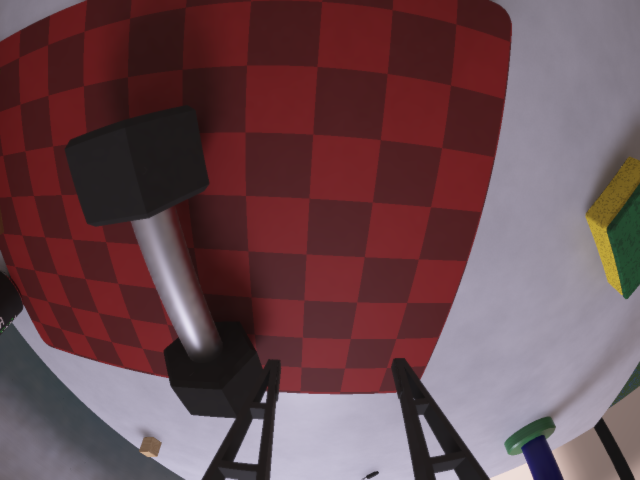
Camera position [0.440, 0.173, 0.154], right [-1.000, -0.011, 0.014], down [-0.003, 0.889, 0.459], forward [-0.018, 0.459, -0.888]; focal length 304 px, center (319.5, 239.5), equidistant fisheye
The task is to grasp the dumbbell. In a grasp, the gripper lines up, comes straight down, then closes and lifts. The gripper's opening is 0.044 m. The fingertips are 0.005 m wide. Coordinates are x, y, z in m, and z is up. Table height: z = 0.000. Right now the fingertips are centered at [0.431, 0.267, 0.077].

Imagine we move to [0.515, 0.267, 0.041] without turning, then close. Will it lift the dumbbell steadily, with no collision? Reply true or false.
false

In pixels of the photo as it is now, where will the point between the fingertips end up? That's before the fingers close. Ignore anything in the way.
[170, 299]

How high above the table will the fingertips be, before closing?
0.041 m

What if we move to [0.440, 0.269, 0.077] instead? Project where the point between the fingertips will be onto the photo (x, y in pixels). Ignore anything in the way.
[314, 367]

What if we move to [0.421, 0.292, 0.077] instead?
[357, 397]

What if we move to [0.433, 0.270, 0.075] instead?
[332, 365]

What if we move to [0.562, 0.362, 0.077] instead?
[137, 432]
